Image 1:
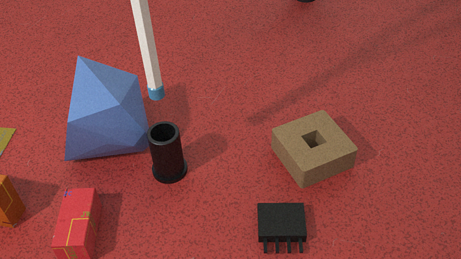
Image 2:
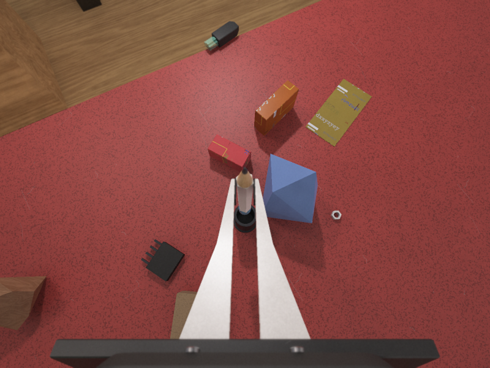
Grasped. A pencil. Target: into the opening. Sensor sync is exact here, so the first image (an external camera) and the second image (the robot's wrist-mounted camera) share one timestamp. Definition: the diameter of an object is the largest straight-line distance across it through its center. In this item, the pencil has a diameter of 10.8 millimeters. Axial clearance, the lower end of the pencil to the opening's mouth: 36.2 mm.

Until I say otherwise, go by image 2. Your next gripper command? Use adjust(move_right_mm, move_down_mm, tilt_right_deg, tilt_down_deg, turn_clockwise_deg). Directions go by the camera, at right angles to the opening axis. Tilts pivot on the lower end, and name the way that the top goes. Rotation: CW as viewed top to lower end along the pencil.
adjust(0.8, -0.7, 0, 0, 0)
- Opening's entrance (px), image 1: (162, 132)
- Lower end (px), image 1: (157, 96)
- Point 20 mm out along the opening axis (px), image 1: (159, 112)
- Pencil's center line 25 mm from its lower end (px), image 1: (151, 67)
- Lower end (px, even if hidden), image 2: (244, 208)
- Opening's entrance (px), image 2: (245, 214)
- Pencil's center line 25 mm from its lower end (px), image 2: (244, 203)
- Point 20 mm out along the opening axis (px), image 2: (245, 211)
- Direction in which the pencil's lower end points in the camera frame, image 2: [0.00, 0.26, 0.96]
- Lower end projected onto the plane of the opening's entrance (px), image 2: (244, 215)
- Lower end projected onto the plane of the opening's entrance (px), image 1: (164, 132)

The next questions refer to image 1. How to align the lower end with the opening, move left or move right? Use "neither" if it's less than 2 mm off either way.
neither
